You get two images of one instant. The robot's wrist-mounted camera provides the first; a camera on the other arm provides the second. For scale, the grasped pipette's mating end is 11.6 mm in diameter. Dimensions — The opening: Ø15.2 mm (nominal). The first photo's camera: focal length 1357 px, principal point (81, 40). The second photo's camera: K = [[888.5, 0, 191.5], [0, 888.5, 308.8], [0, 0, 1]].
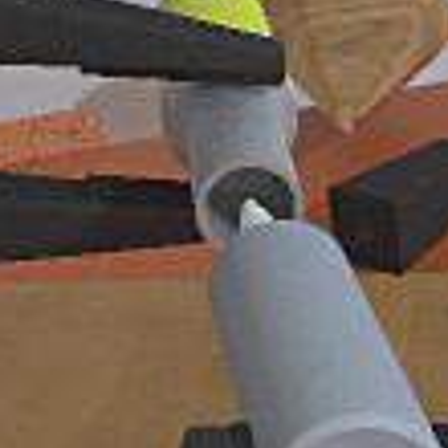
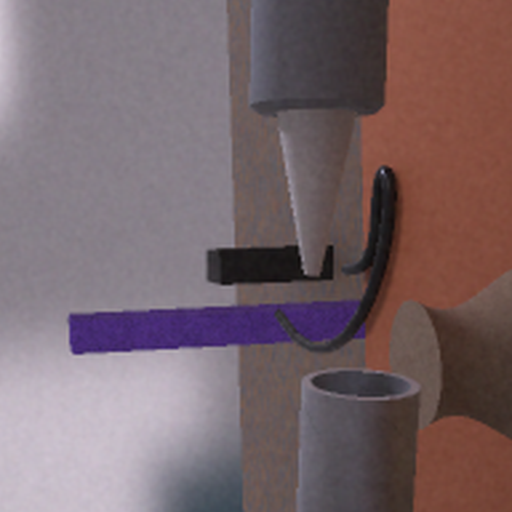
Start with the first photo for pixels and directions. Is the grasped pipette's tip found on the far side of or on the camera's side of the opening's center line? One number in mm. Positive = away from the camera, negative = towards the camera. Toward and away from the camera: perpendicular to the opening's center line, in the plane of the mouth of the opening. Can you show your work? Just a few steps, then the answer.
The first photo: tip at (249, 207), opening at (250, 209)
The second photo: tip at (312, 274), opening at (360, 383)
Let g be the gap along the axis, d the offset away from the first photo's camera, and s the offset to the right in the first photo
s ≈ -0.1 mm
In the first photo it looks -0.3 mm out along the axis: 0.43 g + 0.9 d = -0.3
In the second photo it looks 15.5 mm out along the axis: 0.97 g + 0.11 d + 0.24 s = 15.5
Solving: g = 17.0 mm, d = -8.4 mm
Final answer: -8.4
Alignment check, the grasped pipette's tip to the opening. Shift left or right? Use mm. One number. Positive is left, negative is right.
-0.1
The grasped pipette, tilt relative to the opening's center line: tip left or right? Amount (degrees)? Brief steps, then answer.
Tip at (249, 207)
50 mm back along its center line: (318, 390)
If it were straight, that would be at (291, 390)
The difference has a component of 26.7 px right
At about 8.65 px/mm, that's 26.7 / 8.65 = 3.1 mm
Its tail end leans asin(3.1 / 50) = 4° that way, so its tip points left
Final answer: 4° left
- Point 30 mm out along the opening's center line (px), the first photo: (270, 298)
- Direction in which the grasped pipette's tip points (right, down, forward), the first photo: [-0.04, -0.31, 0.95]
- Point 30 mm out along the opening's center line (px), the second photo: (369, 186)
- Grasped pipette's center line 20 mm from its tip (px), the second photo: (315, 137)
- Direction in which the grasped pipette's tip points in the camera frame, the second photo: [-0.01, 0.99, 0.12]
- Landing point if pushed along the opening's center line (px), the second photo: (308, 386)
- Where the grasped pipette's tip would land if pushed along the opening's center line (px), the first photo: (239, 162)
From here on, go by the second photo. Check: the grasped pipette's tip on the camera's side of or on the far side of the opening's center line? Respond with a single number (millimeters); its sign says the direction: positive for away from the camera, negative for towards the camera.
-3.4
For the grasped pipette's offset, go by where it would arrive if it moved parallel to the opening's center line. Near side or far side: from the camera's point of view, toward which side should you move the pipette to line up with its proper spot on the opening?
Far side
